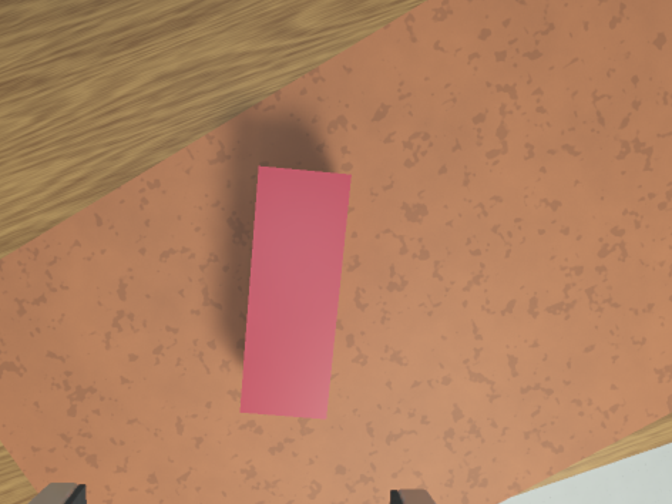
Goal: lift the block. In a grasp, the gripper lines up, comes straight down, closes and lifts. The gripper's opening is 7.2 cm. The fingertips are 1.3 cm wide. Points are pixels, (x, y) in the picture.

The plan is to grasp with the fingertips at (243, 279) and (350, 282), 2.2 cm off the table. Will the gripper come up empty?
No.
